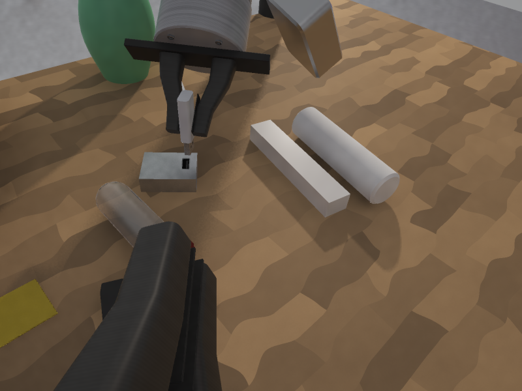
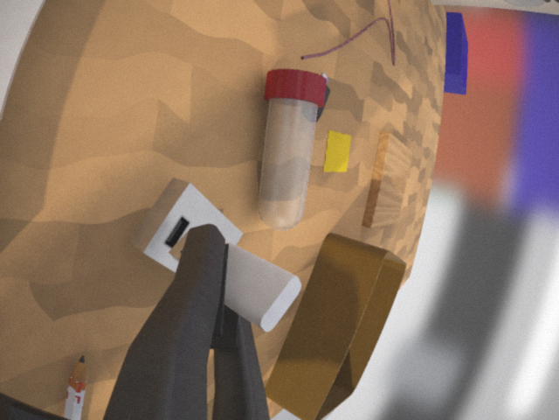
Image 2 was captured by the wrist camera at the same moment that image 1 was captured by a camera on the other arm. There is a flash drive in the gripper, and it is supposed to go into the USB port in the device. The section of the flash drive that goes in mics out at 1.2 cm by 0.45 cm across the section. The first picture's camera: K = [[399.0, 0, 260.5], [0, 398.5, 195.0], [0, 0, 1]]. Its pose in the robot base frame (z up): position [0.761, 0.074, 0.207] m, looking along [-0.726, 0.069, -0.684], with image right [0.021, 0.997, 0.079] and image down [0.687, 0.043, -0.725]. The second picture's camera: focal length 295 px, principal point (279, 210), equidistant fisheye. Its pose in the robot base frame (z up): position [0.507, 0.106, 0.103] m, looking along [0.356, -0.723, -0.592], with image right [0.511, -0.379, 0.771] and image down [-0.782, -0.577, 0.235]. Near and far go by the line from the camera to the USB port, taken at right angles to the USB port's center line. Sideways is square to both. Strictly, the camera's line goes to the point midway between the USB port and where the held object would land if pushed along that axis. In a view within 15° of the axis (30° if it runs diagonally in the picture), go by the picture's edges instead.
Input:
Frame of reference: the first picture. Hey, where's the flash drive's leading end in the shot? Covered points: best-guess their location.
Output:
(189, 150)

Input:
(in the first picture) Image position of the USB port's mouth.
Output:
(185, 163)

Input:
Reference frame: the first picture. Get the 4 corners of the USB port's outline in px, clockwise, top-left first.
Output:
(182, 158), (189, 158), (188, 168), (182, 168)

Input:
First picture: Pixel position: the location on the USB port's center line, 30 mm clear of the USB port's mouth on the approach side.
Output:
(183, 131)

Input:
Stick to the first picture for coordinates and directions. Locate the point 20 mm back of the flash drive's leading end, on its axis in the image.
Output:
(187, 128)

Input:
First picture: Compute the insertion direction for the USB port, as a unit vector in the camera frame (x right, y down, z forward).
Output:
[-0.08, 0.73, 0.68]

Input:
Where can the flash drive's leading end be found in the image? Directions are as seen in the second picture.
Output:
(182, 243)

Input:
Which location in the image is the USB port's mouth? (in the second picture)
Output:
(177, 232)

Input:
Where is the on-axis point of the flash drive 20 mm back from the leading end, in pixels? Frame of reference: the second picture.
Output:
(217, 266)

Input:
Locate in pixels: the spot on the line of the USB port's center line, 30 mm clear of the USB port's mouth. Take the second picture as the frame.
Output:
(227, 259)

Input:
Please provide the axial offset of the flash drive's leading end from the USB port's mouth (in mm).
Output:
10.3

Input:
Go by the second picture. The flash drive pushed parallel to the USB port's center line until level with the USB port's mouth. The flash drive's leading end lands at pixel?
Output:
(168, 234)

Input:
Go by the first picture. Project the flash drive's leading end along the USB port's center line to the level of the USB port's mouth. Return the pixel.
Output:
(190, 161)

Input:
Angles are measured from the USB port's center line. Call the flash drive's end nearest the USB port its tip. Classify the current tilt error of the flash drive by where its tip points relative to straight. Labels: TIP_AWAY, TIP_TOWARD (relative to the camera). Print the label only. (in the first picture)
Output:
TIP_TOWARD

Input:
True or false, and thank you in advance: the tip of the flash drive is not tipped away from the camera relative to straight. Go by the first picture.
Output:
True

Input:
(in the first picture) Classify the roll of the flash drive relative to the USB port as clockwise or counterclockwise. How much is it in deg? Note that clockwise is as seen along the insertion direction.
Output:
11° clockwise

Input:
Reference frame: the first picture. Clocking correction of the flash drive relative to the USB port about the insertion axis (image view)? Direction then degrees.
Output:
CCW 11 deg

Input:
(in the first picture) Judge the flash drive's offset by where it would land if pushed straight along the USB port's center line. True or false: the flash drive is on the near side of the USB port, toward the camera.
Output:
False
